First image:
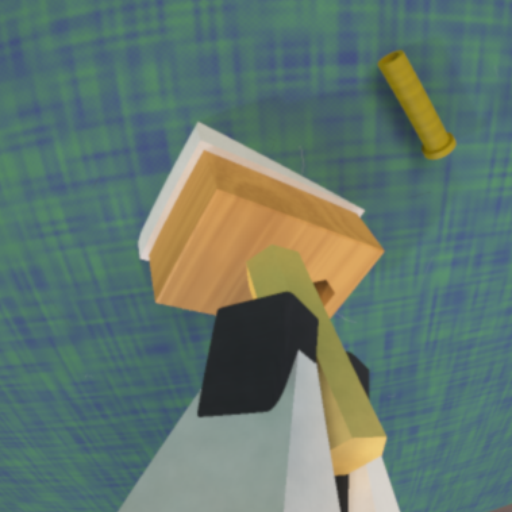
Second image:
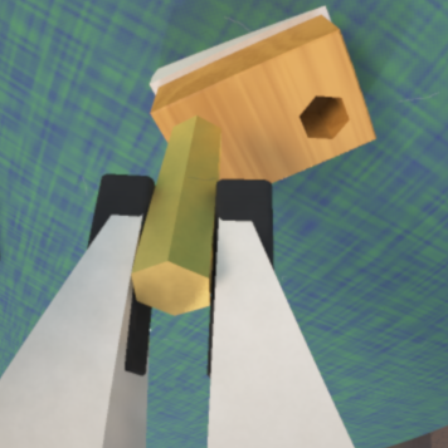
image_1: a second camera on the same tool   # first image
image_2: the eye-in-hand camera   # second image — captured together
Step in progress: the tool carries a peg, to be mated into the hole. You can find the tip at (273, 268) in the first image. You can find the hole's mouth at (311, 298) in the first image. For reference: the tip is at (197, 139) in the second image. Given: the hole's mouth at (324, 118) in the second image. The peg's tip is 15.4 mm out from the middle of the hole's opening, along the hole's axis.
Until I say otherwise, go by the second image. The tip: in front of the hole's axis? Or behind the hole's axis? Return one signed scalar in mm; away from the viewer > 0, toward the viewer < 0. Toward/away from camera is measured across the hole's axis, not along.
-11.3

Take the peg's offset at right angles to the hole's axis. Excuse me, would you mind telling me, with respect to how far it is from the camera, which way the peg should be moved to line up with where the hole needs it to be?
Farther from the camera

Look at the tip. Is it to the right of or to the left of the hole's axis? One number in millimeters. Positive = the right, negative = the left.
-30.6

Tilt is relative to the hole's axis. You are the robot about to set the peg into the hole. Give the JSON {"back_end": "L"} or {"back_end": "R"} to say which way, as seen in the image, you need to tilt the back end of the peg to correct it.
{"back_end": "R"}

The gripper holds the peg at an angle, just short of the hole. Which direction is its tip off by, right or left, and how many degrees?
Right, 4 degrees

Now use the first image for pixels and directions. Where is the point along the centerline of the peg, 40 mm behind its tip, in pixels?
(344, 445)

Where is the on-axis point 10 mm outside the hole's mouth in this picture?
(325, 324)

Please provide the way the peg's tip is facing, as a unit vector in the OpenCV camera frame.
[-0.36, -0.60, 0.71]

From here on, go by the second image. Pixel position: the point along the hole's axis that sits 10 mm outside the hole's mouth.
(334, 135)

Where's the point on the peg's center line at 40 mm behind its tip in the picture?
(172, 279)

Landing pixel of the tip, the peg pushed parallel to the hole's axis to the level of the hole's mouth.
(199, 110)

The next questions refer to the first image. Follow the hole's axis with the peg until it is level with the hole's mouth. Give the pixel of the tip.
(253, 223)

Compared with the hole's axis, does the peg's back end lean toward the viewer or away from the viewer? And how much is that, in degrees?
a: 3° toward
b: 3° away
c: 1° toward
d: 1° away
a
